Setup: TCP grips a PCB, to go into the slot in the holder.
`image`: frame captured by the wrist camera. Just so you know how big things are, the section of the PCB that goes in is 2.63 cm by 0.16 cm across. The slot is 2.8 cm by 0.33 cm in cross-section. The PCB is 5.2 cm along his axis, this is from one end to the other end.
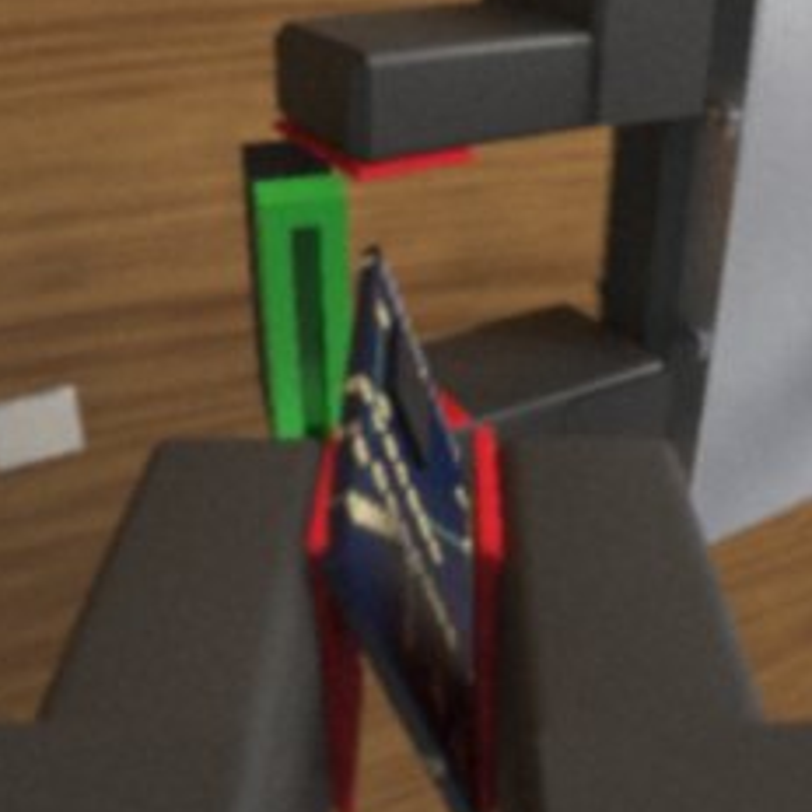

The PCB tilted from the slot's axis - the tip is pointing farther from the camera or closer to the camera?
Farther

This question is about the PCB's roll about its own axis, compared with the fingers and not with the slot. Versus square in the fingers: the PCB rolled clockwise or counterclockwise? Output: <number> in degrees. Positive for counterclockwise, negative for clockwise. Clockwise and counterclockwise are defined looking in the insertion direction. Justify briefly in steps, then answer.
Across its tip, its midline runs from [408, 362] to [422, 357]
Square in the fingers, that would run from [407, 359] to [423, 359]
So it's rolled about 19° counterclockwise
Final answer: +19

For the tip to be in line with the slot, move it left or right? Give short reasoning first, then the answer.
Tip at [415, 359], slot at [311, 345]
Gap along the axis ≈ 9.9 mm
Pushed straight in, it lands at [393, 318]
Its miss has a component of 86.4 px right
Scale that way ≈ 9.14 px/mm
Offset = 86.4 / 9.14 = 9.5 mm
Final answer: Left

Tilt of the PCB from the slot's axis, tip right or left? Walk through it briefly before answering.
Tip at [415, 359]
50 mm back along its center line: [412, 705]
If it were straight, that would be at [599, 709]
The difference has a component of 167.3 px left
At about 15.31 px/mm, that's 167.3 / 15.31 = 10.9 mm
Its tail end leans asin(10.9 / 50) = 13° that way, so its tip points right
Final answer: Right

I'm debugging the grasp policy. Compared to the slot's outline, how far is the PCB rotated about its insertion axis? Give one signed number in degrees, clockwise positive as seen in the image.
-19°

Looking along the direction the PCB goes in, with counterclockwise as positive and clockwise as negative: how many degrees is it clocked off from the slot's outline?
19°
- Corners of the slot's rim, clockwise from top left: [289, 227], [320, 224], [332, 450], [304, 454]
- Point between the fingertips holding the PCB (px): [414, 566]
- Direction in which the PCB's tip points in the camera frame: [-0.07, -0.52, 0.85]
